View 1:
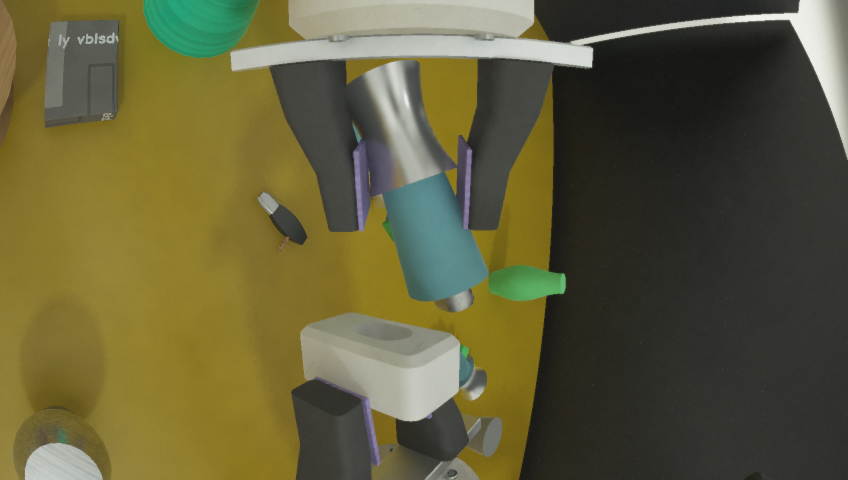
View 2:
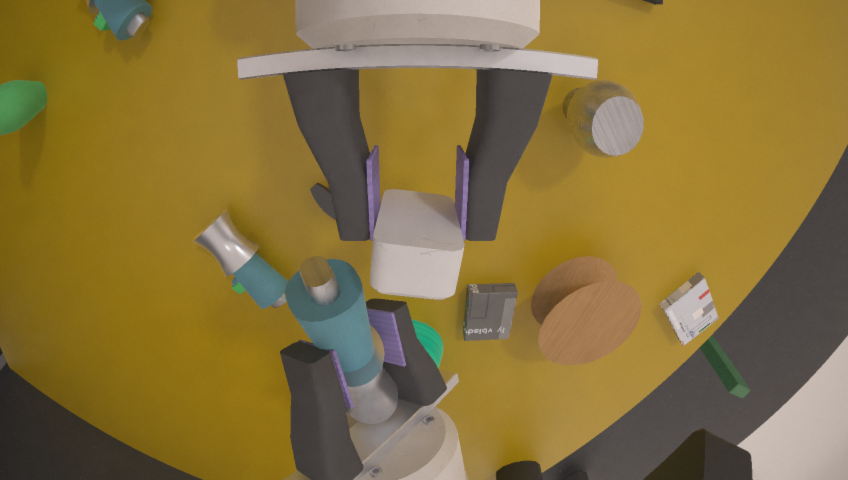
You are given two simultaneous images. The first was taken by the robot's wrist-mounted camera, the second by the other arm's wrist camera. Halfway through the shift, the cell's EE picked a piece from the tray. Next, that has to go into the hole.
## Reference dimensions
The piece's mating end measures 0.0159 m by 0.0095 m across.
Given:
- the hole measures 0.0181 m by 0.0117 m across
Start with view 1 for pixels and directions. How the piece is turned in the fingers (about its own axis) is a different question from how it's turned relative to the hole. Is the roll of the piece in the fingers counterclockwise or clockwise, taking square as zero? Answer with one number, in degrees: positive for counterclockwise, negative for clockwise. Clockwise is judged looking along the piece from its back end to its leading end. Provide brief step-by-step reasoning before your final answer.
Across its leading end, its midline runs from (444, 310) to (466, 299)
Square in the fingers, that would run from (442, 309) to (468, 300)
So it's rolled about 26° counterclockwise
=> 26
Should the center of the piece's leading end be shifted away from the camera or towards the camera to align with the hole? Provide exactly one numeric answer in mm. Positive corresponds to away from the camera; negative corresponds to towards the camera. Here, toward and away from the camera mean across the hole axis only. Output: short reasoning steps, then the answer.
View 1: leading end at (455, 304), hole at (381, 330)
View 2: leading end at (315, 270), hole at (409, 264)
Let g be the gap along the axis, d the offset away from view 1's camera, and s the offset to the right in view 1
s ≈ 21.5 mm
In view 1 it looks 7.2 mm out along the axis: 0.95 g + 0.31 d - 0.03 s = 7.2
In view 2 it looks -27.4 mm across the axis (right is positive): -0.84 d - 0.54 s = -27.4
Solving: g = 2.1 mm, d = 18.8 mm
=> -18.8
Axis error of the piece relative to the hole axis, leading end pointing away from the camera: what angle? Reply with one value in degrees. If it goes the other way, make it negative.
4
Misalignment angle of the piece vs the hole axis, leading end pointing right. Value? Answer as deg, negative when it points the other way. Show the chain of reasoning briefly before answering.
Leading end at (455, 304)
50 mm back along its center line: (401, 151)
If it were straight, that would be at (454, 144)
The difference has a component of 53.1 px left
At about 3.31 px/mm, that's 53.1 / 3.31 = 16.0 mm
Its back end leans asin(16.0 / 50) = 19° that way, so its leading end points right
=> 19
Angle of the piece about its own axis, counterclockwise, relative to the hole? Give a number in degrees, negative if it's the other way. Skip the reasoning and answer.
-29
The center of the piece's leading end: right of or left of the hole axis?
Right
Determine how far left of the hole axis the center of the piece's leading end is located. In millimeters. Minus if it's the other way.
-21.5
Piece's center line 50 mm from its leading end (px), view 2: (354, 363)
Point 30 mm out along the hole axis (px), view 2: (399, 338)
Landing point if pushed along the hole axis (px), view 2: (315, 264)
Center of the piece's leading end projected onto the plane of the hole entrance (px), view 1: (455, 311)
